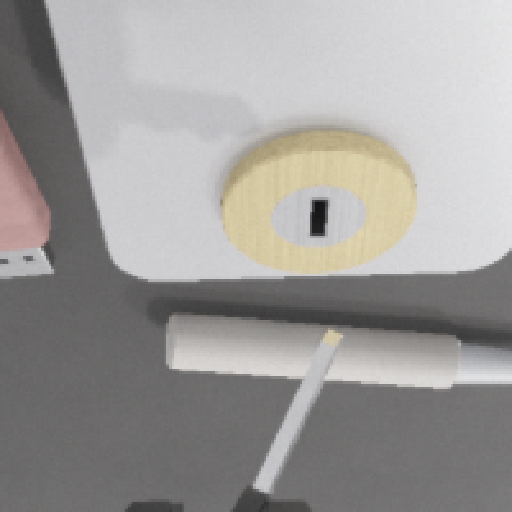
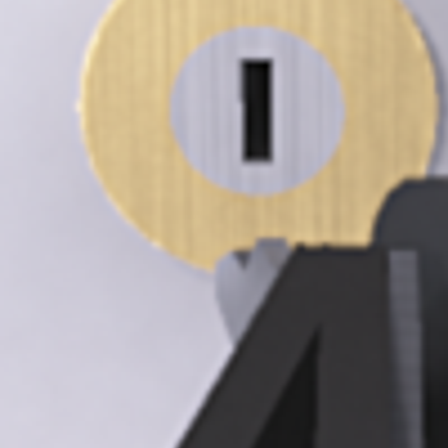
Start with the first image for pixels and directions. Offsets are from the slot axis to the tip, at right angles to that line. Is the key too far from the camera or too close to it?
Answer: Too close to the camera, by 6 mm.
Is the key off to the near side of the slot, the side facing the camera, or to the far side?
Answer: near
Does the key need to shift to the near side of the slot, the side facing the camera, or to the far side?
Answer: far
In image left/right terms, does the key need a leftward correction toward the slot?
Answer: Yes
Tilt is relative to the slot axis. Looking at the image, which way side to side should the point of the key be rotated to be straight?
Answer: Left
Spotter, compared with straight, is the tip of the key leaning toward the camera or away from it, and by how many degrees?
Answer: Toward the camera, 8°
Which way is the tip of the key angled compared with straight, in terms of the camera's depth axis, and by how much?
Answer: Toward the camera, 8°
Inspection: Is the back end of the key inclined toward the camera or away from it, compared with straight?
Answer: The back end is inclined 8° away from the camera.
